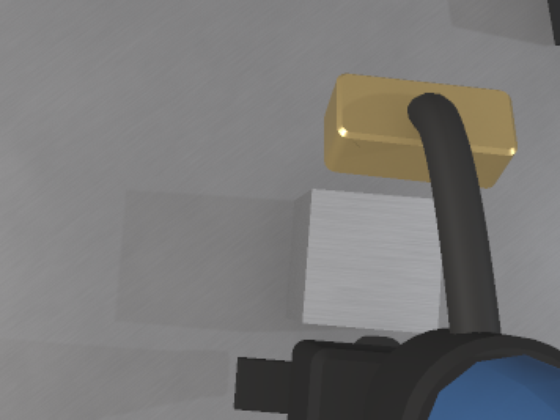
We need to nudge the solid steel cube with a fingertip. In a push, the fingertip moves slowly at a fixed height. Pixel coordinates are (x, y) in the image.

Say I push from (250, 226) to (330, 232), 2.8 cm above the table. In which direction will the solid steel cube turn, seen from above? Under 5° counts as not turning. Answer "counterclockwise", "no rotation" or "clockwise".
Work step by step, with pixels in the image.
In the image, it goes mostly right.
The center of mass is at (360, 262).
The push's line passes above the center of mass.
Pushing right, above the center of mass, turns it clockwise.
Answer: clockwise
